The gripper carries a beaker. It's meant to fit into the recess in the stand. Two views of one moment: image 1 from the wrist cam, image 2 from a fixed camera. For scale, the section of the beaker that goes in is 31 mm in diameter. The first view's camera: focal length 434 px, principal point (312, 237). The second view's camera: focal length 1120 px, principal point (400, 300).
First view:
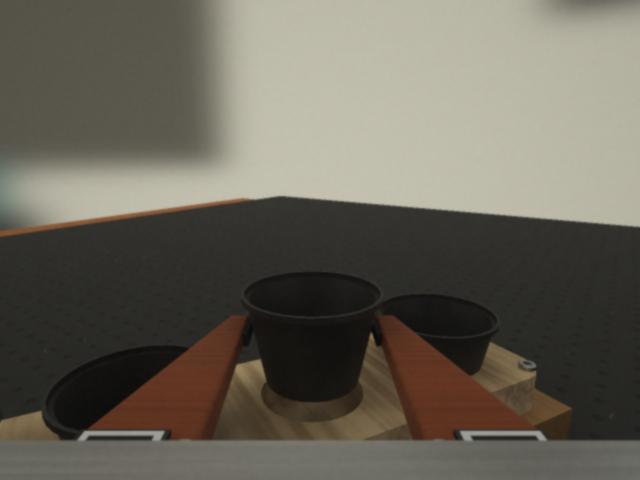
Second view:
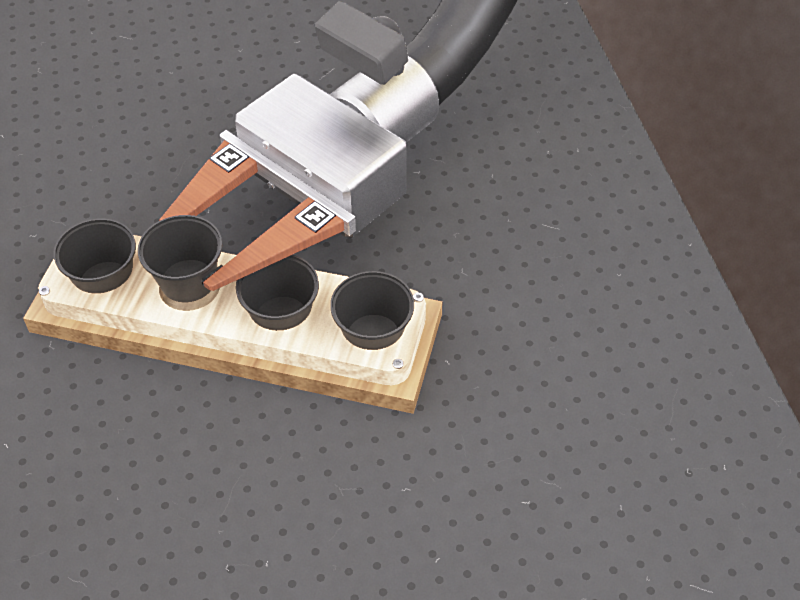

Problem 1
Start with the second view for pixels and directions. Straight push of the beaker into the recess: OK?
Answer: Yes. It's lined up and straight, so push it straight in.
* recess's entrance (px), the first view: (312, 390)
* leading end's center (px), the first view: (312, 375)
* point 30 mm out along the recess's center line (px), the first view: (312, 306)
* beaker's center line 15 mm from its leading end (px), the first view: (312, 334)
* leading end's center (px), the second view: (188, 280)
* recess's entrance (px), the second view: (189, 286)
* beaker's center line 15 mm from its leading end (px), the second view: (184, 263)
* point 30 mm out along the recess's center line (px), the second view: (181, 252)
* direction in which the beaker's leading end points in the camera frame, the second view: [0.00, 0.62, 0.79]
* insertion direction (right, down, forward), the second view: [0.00, 0.62, 0.79]
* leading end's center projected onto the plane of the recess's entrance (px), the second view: (189, 286)
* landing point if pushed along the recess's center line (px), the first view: (312, 390)
